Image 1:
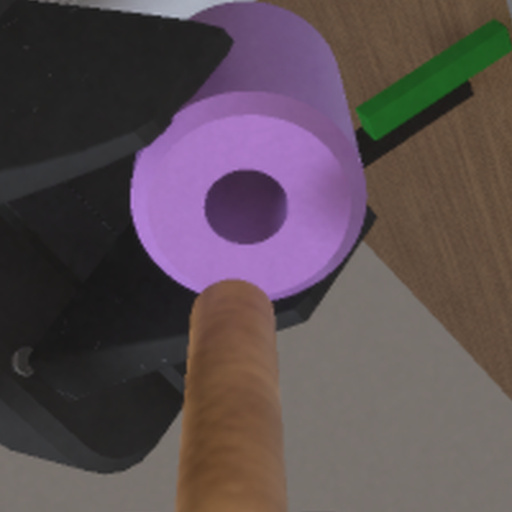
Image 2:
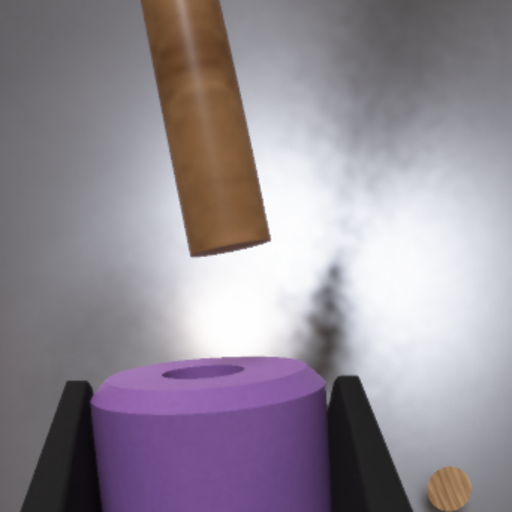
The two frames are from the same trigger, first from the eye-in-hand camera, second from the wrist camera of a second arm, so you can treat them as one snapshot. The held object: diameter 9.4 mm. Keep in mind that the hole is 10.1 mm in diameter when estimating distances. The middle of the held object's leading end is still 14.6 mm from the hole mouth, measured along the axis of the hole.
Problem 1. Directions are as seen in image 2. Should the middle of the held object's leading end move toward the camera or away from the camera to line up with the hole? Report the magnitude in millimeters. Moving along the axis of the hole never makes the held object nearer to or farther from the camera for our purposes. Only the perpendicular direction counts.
Away, 5.4 mm

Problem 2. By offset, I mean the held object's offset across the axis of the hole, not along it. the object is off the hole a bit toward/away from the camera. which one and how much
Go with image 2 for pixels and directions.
toward, 5.4 mm

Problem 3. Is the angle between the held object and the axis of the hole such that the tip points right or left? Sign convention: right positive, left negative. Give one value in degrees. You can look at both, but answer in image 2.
+7

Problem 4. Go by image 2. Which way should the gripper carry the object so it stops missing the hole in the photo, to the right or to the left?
It should carry it to the left.

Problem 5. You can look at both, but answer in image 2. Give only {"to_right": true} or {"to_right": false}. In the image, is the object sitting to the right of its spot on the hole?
{"to_right": true}

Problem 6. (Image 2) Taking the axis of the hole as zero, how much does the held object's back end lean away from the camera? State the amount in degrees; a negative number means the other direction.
+5

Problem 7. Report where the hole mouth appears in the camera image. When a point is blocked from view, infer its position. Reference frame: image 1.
[246, 207]

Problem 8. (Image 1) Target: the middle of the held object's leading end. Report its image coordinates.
[232, 317]

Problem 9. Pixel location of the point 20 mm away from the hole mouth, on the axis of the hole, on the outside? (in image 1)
[249, 289]

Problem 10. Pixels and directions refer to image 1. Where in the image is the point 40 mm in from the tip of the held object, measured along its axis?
[231, 502]

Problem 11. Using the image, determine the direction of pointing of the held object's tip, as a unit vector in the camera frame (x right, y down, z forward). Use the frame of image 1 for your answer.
[-0.01, -0.43, 0.90]

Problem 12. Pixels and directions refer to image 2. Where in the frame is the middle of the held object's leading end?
[230, 248]

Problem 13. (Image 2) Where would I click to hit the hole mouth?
[203, 371]

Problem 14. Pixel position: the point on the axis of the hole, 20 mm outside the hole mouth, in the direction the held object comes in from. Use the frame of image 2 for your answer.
[190, 207]

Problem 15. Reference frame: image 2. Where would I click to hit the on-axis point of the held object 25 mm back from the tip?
[189, 44]

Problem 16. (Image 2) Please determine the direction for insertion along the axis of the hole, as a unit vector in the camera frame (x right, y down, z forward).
[0.08, 1.00, 0.06]

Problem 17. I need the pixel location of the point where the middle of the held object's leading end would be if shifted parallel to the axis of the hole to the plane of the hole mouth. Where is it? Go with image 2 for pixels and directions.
[240, 375]

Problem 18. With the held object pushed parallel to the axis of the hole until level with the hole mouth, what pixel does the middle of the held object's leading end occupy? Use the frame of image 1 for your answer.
[232, 256]

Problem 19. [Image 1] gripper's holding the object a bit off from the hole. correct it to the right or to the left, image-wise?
to the right

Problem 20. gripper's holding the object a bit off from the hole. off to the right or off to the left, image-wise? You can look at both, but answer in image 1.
to the left
